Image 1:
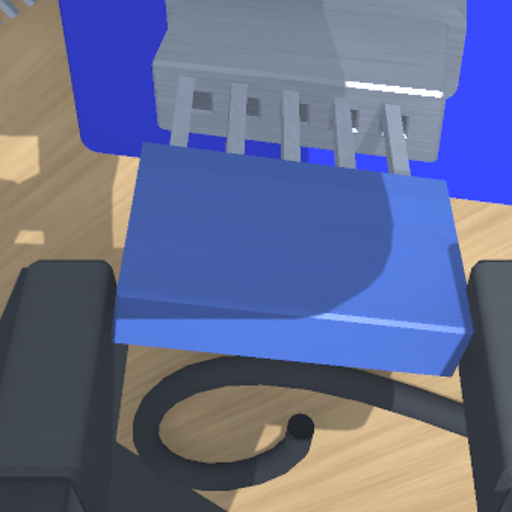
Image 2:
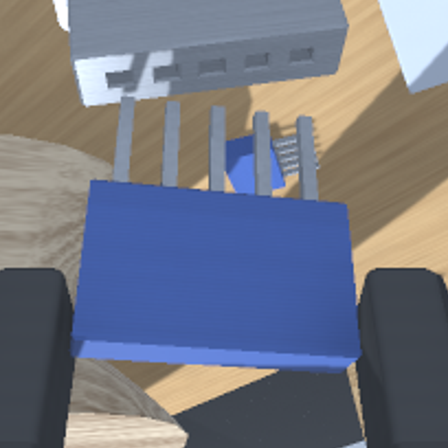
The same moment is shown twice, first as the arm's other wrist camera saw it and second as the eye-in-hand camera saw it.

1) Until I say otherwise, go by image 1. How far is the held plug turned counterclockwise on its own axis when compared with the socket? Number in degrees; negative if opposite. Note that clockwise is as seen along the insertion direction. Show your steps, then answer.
Across its leading end, its midline runs from (178, 81) to (397, 111)
Matched to the socket, that would run from (178, 96) to (400, 96)
So it's rolled about 10° clockwise
Answer: -10

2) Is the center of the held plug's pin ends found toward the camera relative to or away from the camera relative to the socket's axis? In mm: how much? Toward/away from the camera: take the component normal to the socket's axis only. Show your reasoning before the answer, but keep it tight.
Image 1: leading end at (289, 96), socket at (294, 113)
Image 2: leading end at (217, 109), socket at (212, 67)
Let g be the gap along the axis, d the offset away from image 1's camera, and s the offset to the right in image 1
s ≈ -0.9 mm
In image 1 it looks -1.5 mm out along the axis: 0.68 g + 0.73 d + 0.01 s = -1.5
In image 2 it looks 4.7 mm out along the axis: 0.82 g - 0.54 d - 0.16 s = 4.7
Solving: g = 2.6 mm, d = -4.5 mm
Answer: Toward, 4.5 mm

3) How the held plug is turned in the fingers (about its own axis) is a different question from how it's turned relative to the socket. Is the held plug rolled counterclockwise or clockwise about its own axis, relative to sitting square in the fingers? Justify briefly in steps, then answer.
Across its leading end, its midline runs from (178, 81) to (397, 111)
Square in the fingers, that would run from (178, 97) to (400, 95)
So it's rolled about 11° clockwise
Answer: Clockwise

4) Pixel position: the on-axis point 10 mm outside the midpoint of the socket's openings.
(278, 184)

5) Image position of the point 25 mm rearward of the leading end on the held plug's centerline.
(292, 316)

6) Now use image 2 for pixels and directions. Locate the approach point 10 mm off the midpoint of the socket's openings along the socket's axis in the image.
(227, 146)

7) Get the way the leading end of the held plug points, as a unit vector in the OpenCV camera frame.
[0.01, -0.79, 0.61]

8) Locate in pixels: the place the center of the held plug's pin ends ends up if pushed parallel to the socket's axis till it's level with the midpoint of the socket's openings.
(213, 90)

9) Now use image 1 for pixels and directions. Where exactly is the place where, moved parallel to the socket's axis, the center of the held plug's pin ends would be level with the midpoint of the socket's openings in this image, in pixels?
(293, 79)

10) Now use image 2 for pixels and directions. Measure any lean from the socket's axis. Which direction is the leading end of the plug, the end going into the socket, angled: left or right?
right
